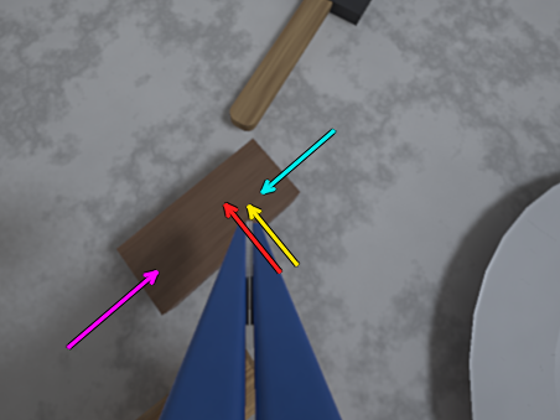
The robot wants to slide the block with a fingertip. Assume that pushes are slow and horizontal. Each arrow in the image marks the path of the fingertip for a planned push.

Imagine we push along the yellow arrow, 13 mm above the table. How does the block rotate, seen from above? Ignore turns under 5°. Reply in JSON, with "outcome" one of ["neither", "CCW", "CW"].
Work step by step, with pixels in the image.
The push goes from [296, 264] to [249, 207].
In the image, it goes mostly up.
The center of mass is at [214, 223].
The push's line passes right of the center of mass.
Pushing up, right of the center of mass, turns it counterclockwise.
Answer: {"outcome": "CCW"}
